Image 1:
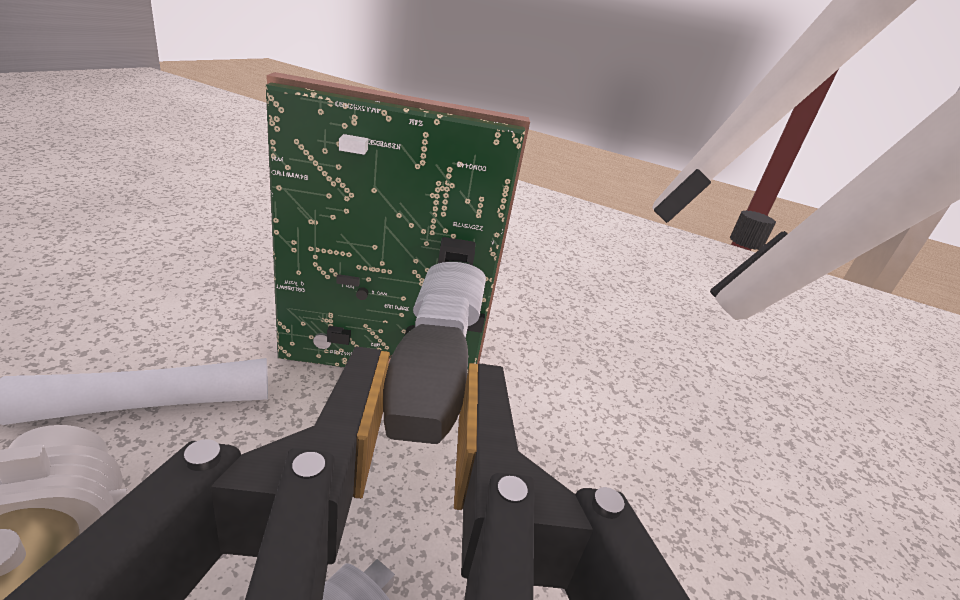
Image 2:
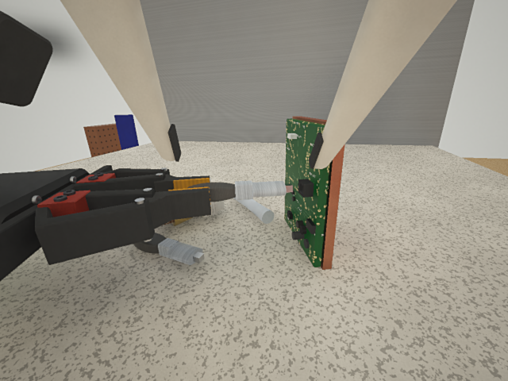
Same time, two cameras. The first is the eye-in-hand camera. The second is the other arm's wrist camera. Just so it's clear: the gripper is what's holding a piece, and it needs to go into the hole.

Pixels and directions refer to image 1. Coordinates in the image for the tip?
(458, 267)
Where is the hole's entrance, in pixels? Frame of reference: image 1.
(455, 261)
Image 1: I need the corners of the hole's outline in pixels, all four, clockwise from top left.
(446, 252), (467, 255), (465, 270), (443, 267)
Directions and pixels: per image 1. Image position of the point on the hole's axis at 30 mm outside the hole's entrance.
(450, 311)
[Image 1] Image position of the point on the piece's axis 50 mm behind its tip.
(430, 369)
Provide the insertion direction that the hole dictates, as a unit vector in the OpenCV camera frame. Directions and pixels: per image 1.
[0.01, -0.51, 0.86]
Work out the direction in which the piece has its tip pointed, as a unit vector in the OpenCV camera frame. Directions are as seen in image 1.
[0.09, -0.50, 0.86]
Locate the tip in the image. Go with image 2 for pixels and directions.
(291, 187)
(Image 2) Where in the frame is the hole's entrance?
(300, 188)
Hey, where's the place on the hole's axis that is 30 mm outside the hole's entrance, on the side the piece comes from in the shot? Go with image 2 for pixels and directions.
(257, 191)
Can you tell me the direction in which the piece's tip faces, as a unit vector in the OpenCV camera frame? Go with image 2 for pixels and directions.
[1.00, -0.05, 0.05]
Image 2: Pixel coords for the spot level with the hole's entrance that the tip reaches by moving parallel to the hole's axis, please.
(301, 186)
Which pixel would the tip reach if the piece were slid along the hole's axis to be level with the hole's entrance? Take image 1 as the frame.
(459, 257)
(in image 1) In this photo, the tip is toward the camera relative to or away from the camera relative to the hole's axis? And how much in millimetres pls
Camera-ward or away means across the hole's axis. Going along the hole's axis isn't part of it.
toward, 1.4 mm
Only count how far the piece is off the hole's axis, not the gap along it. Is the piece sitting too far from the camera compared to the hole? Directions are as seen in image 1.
No
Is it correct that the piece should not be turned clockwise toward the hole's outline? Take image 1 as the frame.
No
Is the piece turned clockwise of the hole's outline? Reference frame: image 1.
No.
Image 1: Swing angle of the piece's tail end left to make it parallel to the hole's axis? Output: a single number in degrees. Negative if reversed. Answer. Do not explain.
-5
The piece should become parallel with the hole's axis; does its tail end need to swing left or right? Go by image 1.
right
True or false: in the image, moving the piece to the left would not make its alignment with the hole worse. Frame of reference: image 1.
True
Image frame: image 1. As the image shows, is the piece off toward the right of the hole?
Yes
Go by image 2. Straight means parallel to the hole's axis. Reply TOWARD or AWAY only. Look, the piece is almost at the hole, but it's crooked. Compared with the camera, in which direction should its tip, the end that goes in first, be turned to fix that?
AWAY
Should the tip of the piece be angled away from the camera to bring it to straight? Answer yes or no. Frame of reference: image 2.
yes
